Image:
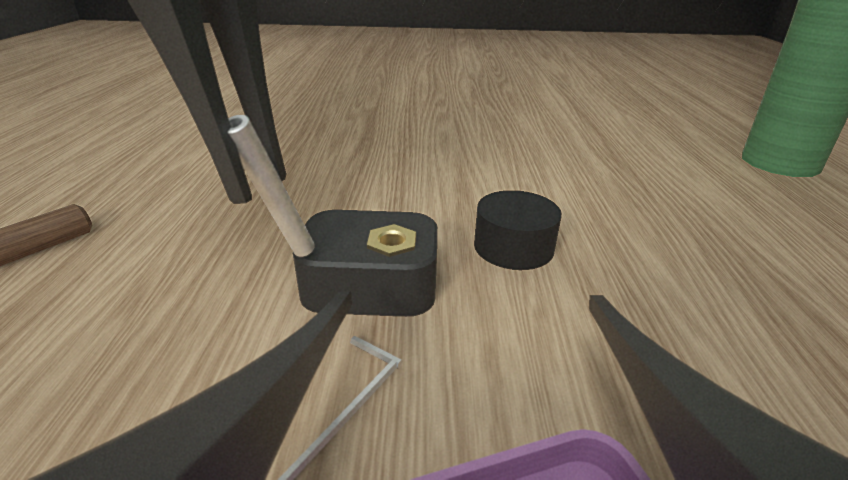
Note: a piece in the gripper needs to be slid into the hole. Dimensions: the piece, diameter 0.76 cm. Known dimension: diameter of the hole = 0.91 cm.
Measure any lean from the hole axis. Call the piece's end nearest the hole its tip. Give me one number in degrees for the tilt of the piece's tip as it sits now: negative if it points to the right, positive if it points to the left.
-13°
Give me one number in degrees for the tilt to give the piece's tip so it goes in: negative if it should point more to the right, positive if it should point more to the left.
+13°
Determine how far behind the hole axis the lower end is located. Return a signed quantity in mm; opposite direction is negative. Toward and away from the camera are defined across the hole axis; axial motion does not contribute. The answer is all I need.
-7
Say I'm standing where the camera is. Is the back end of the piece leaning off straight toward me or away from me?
Toward
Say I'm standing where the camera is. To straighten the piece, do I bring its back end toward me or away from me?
Away
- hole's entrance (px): [391, 238]
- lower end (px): [304, 247]
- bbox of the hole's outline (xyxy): [379, 231, 404, 244]
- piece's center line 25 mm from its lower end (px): [275, 197]
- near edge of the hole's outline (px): [393, 244]
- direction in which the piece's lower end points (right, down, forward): [0.16, 0.64, 0.75]
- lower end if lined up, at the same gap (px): [391, 230]
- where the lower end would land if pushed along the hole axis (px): [305, 255]
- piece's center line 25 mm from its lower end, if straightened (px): [295, 182]
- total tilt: 20°
